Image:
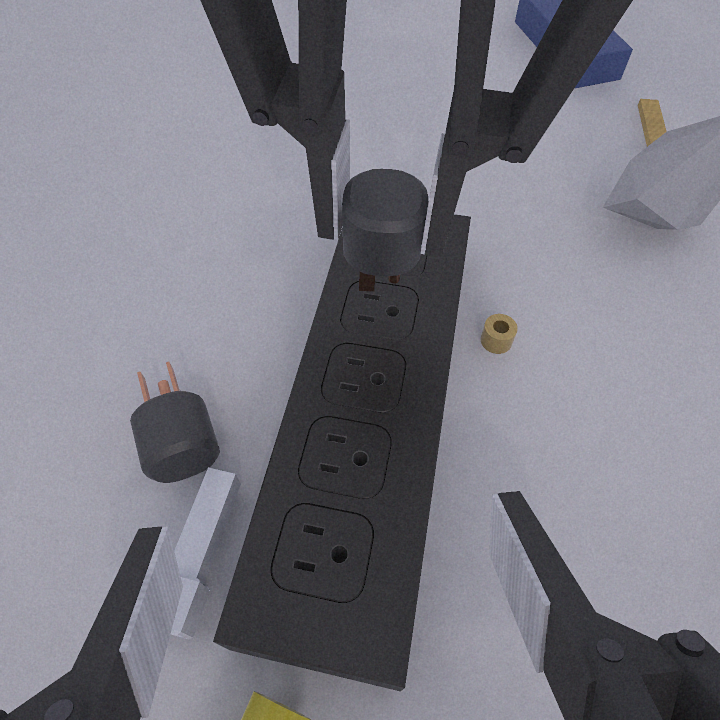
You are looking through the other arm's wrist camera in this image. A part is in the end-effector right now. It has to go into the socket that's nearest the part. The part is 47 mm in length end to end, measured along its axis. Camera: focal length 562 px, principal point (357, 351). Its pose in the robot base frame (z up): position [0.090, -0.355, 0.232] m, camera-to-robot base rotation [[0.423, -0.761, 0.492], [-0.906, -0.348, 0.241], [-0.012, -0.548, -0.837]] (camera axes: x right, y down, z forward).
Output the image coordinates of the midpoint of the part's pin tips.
(379, 278)
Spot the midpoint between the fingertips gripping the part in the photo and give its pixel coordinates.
(384, 226)
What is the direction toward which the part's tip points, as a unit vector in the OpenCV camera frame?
[-0.01, 0.52, 0.86]
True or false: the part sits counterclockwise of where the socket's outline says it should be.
True.
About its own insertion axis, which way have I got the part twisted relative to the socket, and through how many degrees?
Counterclockwise, through 8 degrees.
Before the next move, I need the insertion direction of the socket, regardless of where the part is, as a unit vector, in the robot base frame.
[0.00, 0.00, -1.00]
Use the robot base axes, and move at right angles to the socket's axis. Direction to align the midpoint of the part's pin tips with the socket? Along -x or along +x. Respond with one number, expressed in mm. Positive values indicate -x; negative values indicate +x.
-3.1
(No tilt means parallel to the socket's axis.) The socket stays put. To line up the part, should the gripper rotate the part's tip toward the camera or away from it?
Rotate the tip 2° toward the camera.
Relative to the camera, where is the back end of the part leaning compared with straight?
Toward the camera
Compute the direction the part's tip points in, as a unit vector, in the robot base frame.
[0.02, 0.04, -1.00]
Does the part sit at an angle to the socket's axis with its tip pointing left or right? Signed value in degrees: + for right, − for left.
-1
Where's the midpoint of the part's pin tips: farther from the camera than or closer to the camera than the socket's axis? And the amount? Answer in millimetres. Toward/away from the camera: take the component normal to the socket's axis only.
Closer, 3.2 mm
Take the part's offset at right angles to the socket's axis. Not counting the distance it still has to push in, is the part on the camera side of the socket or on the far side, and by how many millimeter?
On the camera side, 3.2 mm.
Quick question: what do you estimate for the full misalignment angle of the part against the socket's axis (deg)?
2 deg
